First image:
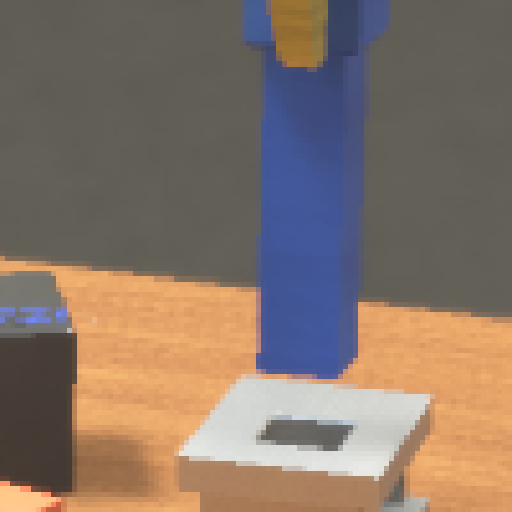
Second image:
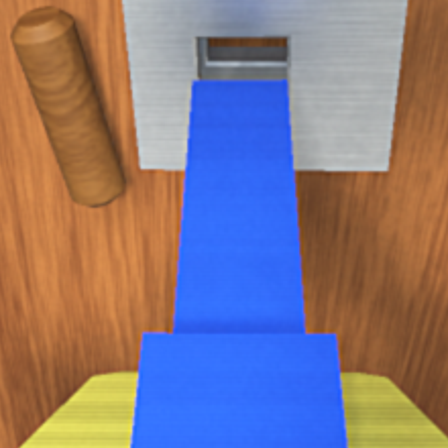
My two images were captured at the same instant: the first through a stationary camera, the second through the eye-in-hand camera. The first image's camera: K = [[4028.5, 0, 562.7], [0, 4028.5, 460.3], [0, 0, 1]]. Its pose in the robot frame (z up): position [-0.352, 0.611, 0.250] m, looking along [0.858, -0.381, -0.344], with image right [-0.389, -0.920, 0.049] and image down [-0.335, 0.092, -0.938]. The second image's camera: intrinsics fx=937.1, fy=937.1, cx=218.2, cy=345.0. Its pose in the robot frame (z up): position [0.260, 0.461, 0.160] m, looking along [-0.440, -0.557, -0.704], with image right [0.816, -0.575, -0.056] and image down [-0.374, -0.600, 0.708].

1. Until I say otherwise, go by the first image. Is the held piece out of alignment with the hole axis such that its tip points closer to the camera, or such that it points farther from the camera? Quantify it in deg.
closer, 2.3°
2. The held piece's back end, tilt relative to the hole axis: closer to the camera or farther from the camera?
farther
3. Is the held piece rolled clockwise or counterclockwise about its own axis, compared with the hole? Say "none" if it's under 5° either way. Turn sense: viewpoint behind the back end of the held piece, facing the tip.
none
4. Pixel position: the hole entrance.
[305, 431]
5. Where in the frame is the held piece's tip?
[307, 364]
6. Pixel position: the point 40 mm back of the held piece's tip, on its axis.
[314, 117]
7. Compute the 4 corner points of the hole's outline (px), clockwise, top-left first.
[274, 413], [356, 422], [336, 449], [253, 440]
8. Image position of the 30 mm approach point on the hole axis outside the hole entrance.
[310, 251]
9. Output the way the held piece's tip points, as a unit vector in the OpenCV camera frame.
[-0.04, 0.95, 0.31]
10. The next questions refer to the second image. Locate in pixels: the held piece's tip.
[239, 122]
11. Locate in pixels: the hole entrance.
[242, 81]
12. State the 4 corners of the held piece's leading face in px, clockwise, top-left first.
[192, 80], [287, 79], [284, 161], [195, 161]
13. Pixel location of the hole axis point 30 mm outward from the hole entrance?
[233, 200]
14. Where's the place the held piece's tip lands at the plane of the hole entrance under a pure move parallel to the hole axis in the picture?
[242, 81]
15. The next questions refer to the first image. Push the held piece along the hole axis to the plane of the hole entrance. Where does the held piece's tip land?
[305, 431]
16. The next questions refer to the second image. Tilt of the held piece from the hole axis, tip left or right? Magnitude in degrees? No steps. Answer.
left, 2.2°
